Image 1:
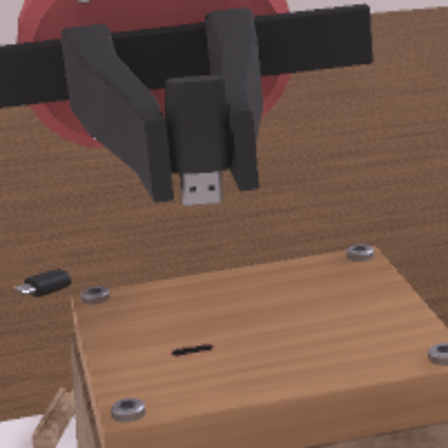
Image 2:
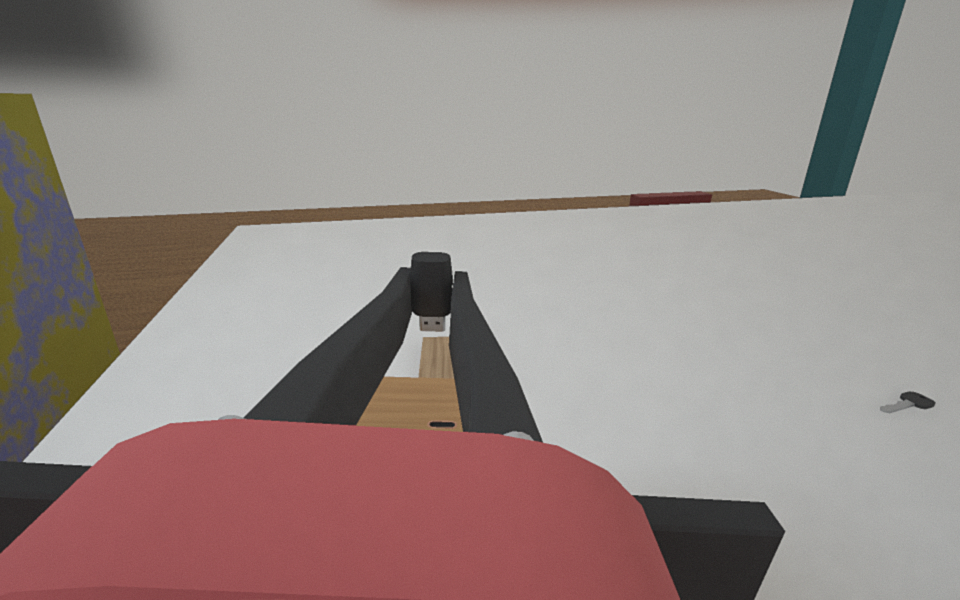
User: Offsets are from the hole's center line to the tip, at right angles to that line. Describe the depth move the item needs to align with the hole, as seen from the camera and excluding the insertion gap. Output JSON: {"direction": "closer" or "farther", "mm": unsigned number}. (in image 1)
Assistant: {"direction": "farther", "mm": 4}
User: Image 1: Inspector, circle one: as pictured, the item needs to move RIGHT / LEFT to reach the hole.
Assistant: Left
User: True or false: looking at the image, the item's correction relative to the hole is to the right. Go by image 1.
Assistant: False
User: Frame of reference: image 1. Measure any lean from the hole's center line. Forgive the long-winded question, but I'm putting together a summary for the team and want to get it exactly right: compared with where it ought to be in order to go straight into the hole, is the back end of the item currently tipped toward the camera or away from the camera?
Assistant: Away
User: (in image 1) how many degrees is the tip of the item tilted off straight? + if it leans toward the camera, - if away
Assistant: +5°
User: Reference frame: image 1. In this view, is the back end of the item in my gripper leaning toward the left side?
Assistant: No
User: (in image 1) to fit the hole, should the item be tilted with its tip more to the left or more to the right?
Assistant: right
